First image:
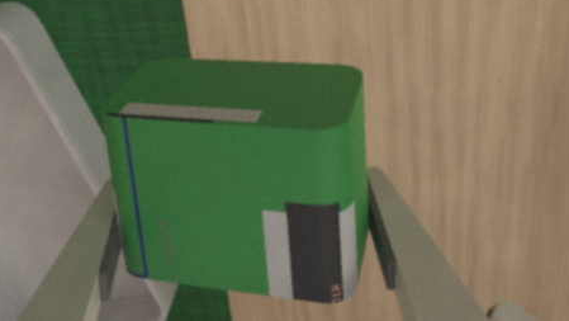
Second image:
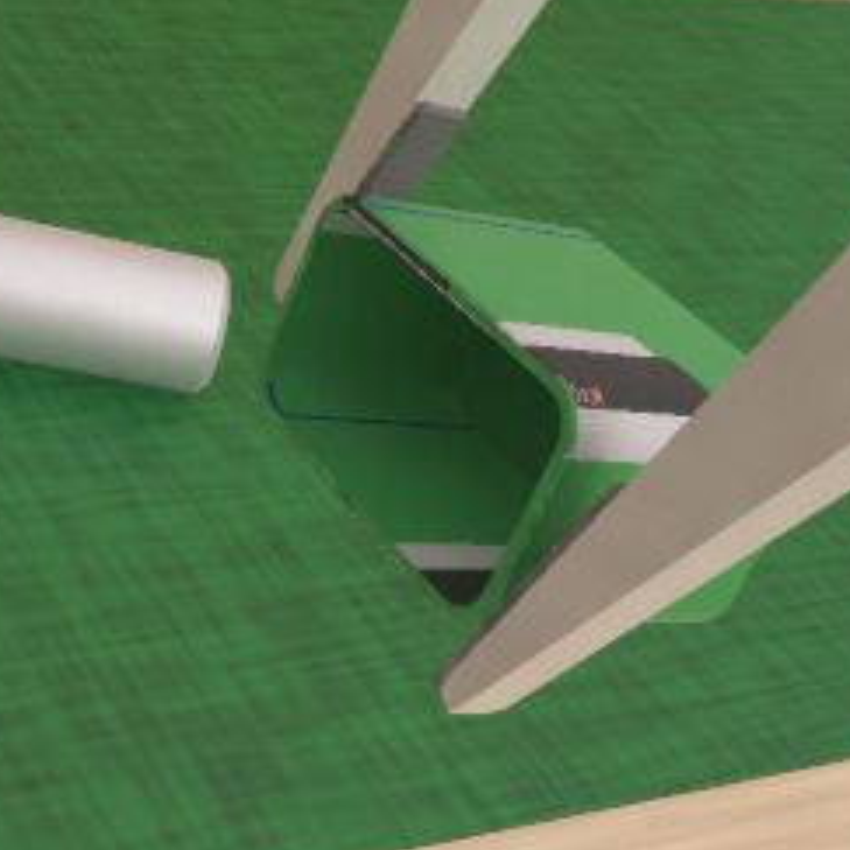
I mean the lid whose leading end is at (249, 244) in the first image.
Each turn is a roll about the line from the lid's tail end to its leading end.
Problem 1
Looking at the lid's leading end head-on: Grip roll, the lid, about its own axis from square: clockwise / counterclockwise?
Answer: counterclockwise
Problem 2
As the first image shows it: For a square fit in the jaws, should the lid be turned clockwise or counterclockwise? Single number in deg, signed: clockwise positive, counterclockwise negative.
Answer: -17.8
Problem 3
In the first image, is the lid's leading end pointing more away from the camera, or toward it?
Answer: away
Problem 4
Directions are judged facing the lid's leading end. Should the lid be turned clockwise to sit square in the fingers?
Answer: yes
